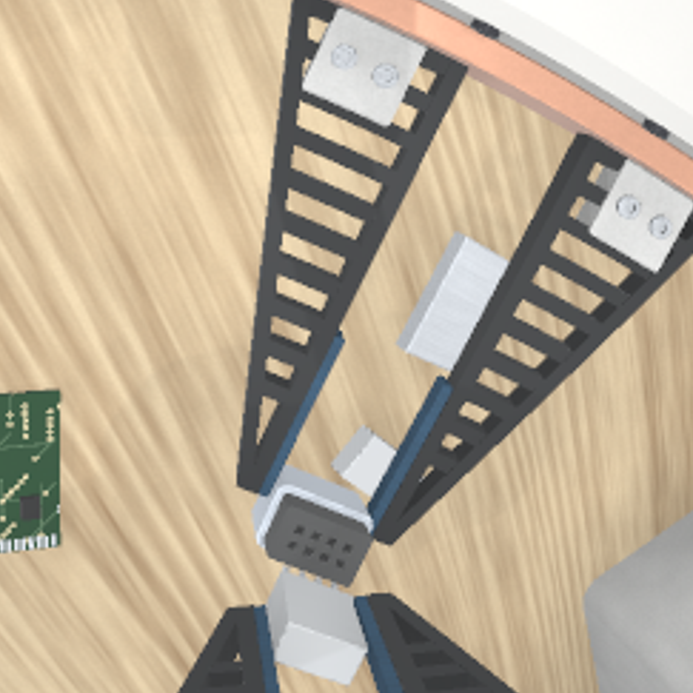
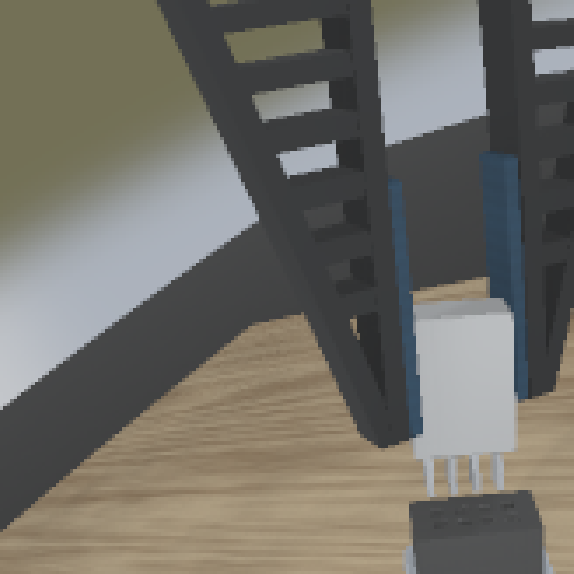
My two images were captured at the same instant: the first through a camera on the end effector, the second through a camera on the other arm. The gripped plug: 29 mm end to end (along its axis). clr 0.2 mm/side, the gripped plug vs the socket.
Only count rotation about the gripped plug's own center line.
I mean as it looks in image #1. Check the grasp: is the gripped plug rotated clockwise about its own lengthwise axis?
Yes

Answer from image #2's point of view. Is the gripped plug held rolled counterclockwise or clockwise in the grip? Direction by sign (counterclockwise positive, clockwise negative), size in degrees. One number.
-26

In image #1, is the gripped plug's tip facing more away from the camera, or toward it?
Away
